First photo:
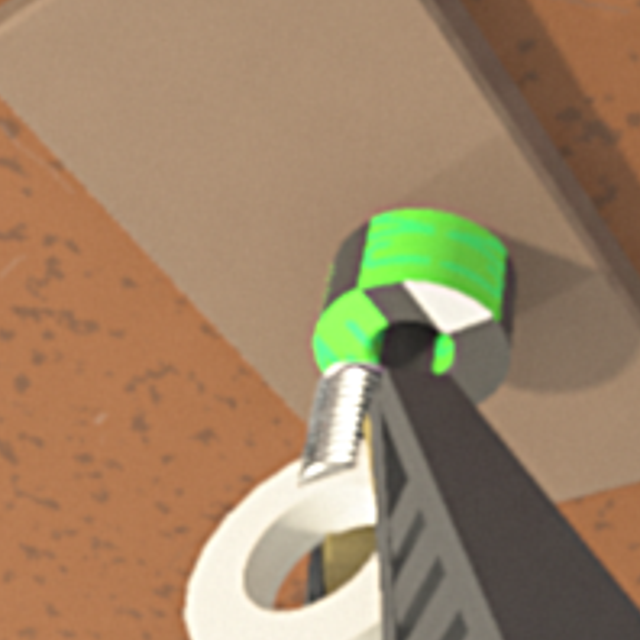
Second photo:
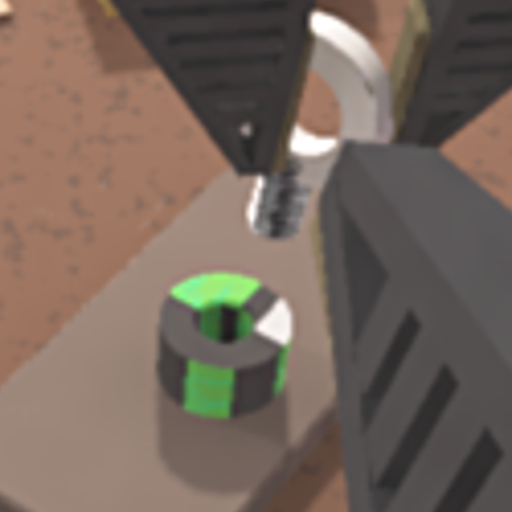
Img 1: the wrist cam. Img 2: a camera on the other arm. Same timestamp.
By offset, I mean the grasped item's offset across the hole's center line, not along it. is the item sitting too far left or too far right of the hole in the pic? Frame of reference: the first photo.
too far left
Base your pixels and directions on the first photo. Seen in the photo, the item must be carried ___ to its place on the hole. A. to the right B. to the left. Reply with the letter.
A
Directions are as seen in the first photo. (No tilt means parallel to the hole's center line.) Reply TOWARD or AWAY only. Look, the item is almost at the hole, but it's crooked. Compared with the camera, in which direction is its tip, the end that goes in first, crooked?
AWAY
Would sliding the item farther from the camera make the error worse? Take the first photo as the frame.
No
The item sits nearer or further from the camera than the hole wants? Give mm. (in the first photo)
Nearer, 8 mm.
